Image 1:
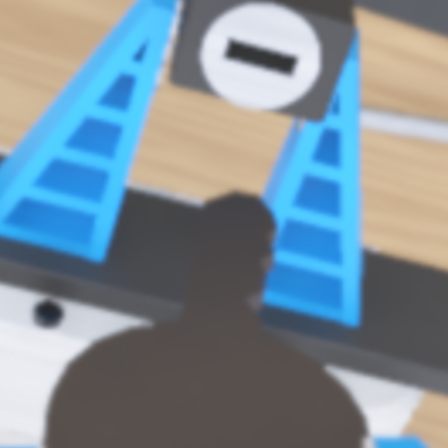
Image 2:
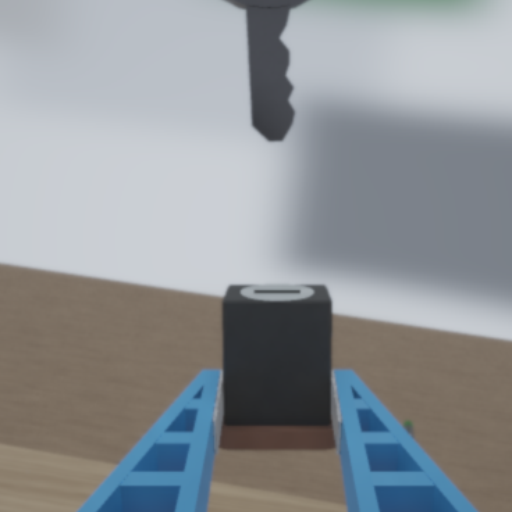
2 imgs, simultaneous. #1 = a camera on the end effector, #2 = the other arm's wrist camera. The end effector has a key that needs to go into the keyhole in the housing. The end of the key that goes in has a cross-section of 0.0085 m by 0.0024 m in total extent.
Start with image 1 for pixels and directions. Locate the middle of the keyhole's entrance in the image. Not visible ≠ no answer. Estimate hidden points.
(260, 57)

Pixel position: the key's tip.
(244, 201)

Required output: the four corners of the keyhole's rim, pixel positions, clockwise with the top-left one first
(228, 37), (300, 56), (292, 77), (221, 58)

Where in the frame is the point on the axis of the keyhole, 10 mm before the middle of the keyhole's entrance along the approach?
(258, 96)

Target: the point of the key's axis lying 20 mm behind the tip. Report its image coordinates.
(227, 317)

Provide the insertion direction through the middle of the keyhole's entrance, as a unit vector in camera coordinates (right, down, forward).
[0.06, -0.51, 0.86]

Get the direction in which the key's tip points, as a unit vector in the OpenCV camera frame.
[0.10, -0.50, 0.86]

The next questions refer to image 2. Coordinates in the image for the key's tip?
(275, 141)

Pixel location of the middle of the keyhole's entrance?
(277, 291)

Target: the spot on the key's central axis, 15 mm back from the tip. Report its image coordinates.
(271, 58)

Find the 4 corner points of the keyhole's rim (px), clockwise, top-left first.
(254, 290), (300, 290), (300, 293), (253, 293)

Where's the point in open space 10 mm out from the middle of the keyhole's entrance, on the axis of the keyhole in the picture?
(277, 241)

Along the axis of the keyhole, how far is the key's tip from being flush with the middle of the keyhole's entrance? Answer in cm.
2.9 cm

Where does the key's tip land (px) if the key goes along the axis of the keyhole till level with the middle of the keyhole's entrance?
(275, 294)

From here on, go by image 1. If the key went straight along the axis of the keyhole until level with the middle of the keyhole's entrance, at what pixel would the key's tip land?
(252, 72)

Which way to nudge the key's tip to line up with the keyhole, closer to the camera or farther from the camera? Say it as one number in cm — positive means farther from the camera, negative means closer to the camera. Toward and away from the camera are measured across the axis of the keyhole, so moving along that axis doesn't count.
-0.2

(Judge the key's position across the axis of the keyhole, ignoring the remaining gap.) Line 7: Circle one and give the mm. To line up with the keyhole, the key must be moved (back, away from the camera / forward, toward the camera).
Forward, toward the camera, 2 mm

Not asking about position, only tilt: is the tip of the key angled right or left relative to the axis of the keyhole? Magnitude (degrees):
3 degrees right

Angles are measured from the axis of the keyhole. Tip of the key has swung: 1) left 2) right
2

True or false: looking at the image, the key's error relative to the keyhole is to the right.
False

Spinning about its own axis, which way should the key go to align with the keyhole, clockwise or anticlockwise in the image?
It should go clockwise.
